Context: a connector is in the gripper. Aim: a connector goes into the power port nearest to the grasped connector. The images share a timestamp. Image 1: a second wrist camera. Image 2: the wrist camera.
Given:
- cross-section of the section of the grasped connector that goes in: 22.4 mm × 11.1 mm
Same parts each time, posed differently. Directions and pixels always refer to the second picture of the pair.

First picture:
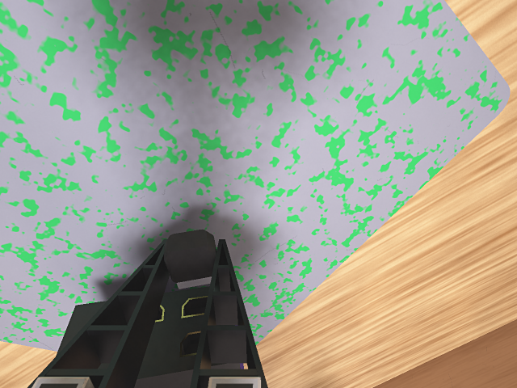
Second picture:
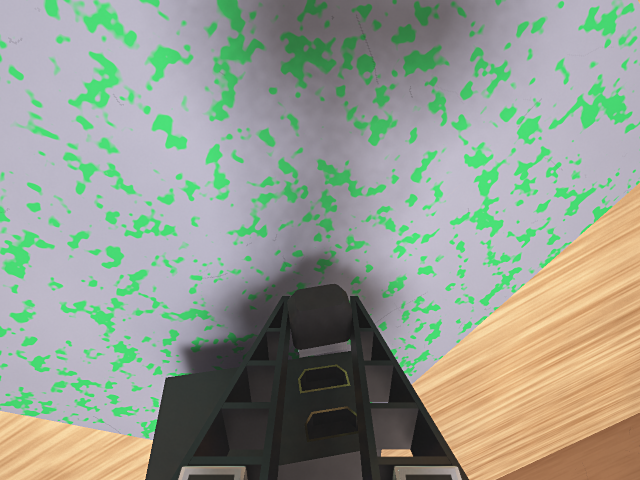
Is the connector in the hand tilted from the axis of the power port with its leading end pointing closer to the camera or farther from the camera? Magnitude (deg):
farther, 7.3 degrees
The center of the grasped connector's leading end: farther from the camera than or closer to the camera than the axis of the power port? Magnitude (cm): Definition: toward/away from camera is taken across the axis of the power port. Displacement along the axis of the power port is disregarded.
farther, 0.36 cm

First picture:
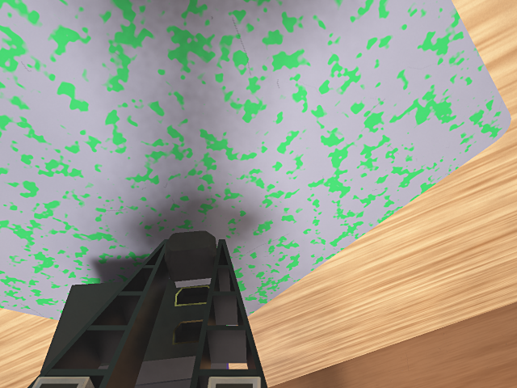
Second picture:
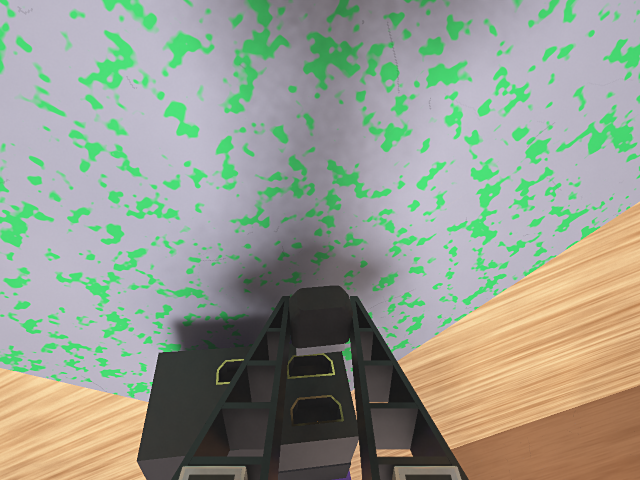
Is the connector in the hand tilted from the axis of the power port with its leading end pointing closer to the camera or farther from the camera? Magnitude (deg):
farther, 1.9 degrees
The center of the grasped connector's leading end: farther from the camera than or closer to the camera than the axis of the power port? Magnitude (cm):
closer, 0.36 cm

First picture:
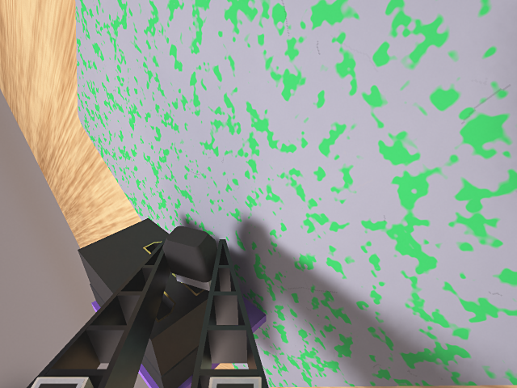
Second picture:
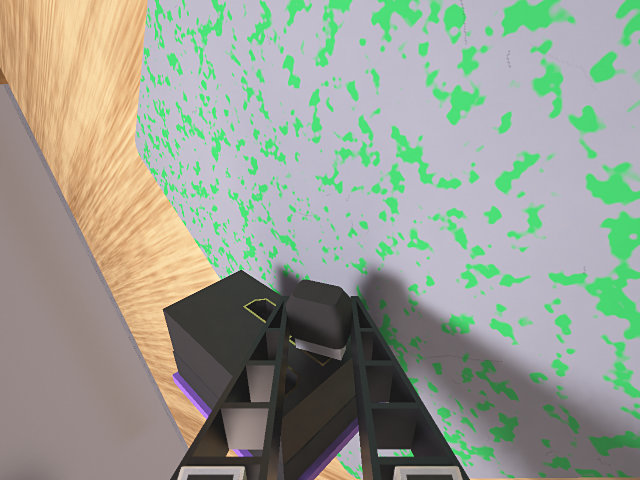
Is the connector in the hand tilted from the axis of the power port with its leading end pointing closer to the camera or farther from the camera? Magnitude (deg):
farther, 4.2 degrees
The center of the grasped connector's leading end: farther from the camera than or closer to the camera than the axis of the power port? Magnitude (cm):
closer, 0.35 cm
